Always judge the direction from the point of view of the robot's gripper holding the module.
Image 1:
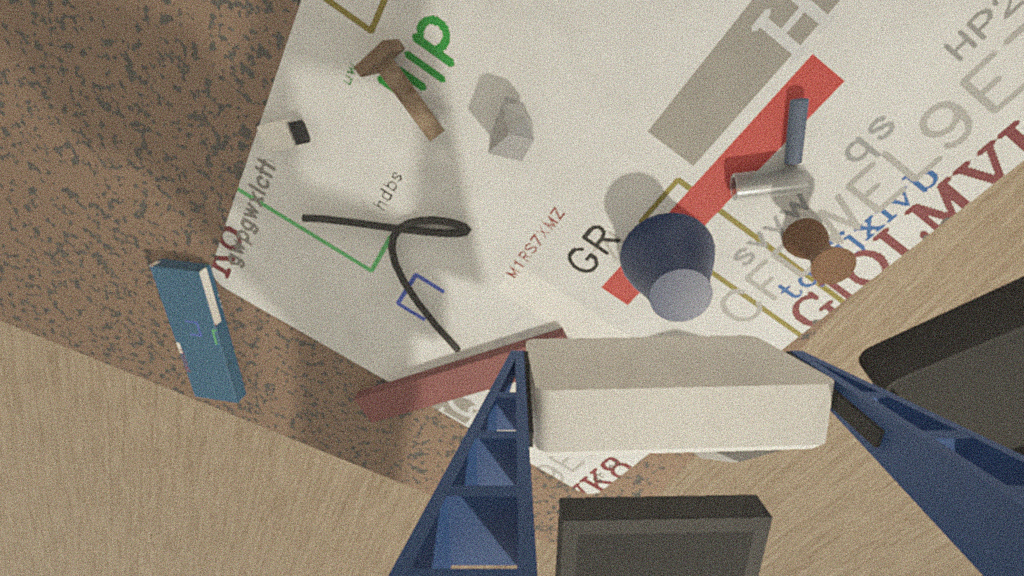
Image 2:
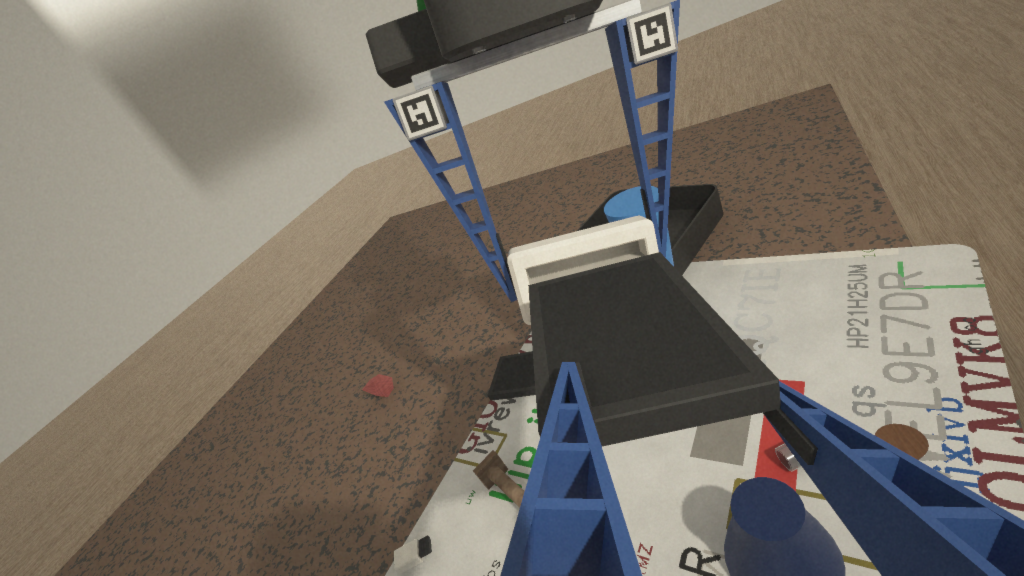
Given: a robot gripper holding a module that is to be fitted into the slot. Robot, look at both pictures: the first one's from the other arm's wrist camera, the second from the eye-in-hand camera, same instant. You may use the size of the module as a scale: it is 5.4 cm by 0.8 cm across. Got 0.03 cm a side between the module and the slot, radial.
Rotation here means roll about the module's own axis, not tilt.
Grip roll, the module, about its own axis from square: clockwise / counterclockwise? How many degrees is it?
16.4° counterclockwise
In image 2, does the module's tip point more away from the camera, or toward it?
away
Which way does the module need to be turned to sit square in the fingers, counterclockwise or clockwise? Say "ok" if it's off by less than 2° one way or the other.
clockwise
